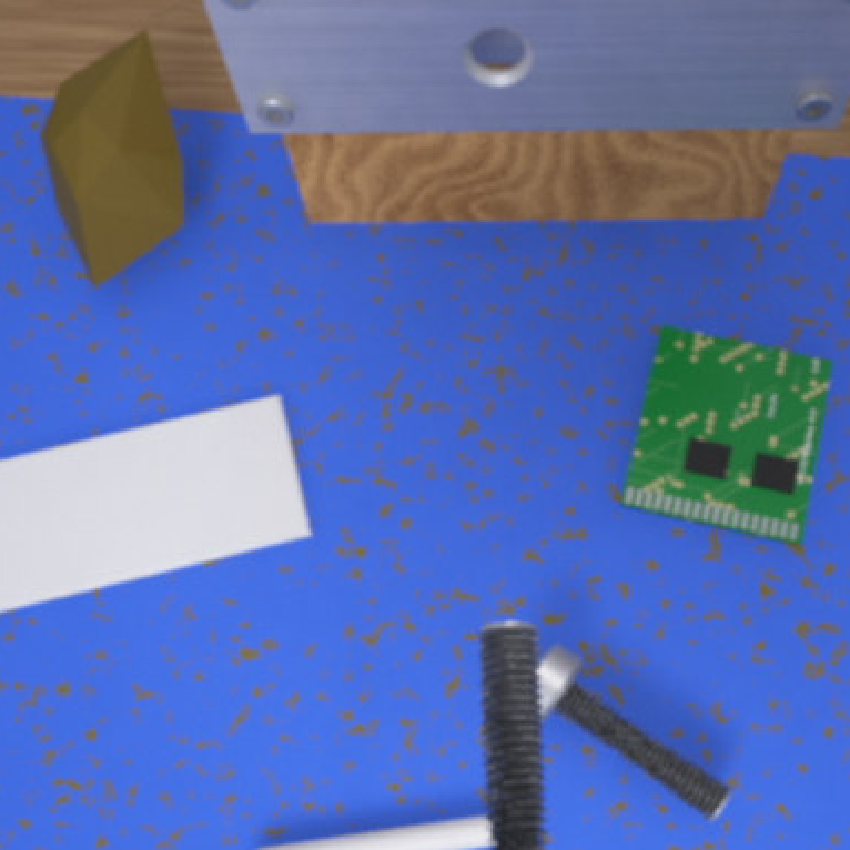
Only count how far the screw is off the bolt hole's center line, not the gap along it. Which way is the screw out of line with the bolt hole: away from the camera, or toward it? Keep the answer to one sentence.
It is out of line away from the camera.
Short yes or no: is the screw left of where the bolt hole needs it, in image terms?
No
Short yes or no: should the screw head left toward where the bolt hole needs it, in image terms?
Yes
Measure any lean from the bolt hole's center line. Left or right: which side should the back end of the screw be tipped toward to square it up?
Left
